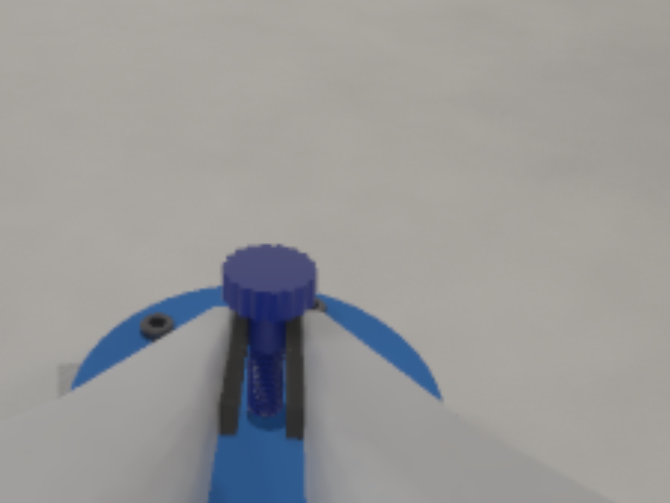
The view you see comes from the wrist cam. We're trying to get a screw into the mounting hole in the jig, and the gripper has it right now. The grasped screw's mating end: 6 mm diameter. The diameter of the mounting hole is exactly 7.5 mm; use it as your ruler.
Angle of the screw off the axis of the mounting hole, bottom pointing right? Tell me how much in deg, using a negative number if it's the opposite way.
0
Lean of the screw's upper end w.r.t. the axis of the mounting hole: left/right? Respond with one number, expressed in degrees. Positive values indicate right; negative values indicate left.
0
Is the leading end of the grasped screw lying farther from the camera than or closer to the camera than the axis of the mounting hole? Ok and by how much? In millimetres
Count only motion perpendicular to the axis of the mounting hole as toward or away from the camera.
1.4 mm closer
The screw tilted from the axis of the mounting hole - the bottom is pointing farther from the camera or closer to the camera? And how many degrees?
2 degrees closer
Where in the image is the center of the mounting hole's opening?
(269,413)
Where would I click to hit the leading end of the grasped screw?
(264,405)
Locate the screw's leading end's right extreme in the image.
(282,406)
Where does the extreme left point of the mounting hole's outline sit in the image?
(246,412)
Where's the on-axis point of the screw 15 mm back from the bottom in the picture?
(267,324)
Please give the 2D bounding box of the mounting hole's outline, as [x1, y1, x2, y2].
[246, 397, 291, 430]
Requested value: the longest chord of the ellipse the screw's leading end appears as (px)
36
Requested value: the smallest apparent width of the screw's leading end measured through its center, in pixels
25
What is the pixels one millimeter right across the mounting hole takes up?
6.1
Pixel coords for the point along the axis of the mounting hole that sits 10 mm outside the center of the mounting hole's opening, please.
(271,363)
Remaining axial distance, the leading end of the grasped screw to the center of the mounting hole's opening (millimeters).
2.8 mm
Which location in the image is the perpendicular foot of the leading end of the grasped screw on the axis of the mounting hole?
(269,399)
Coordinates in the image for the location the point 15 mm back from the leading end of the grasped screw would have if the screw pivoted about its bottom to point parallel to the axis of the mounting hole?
(267,327)
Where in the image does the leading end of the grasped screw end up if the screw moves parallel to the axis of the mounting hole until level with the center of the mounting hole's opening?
(264,419)
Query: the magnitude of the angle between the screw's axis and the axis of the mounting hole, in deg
2
